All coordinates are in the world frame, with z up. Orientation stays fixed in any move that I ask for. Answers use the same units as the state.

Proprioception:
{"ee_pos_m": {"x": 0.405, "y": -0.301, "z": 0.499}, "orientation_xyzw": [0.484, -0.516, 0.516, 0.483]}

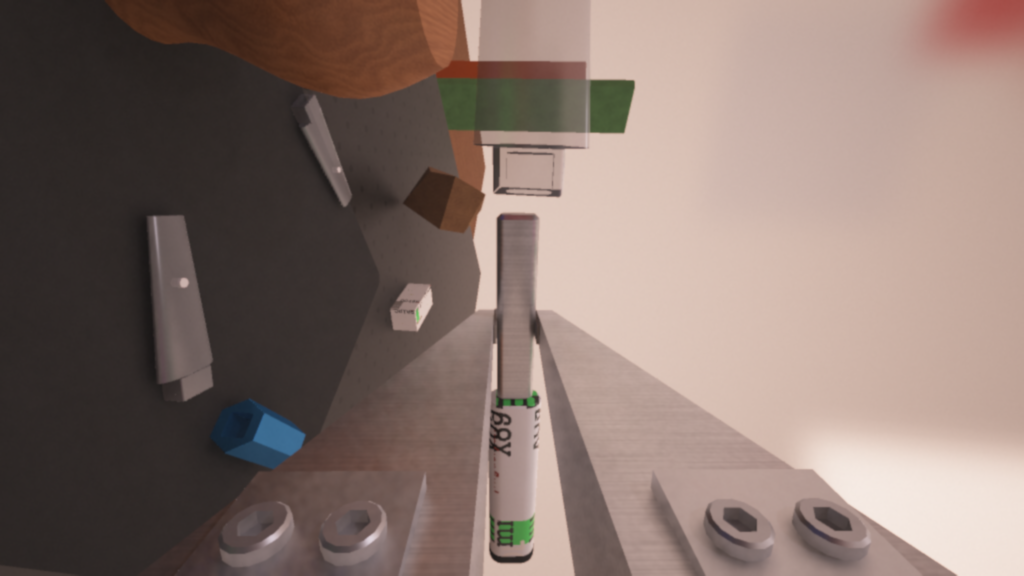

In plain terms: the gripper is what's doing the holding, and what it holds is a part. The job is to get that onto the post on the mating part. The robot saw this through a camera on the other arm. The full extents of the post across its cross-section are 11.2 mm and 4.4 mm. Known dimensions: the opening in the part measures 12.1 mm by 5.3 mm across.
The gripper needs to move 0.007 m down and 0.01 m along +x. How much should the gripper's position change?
{"x": 0.010, "y": 0.000, "z": -0.007}
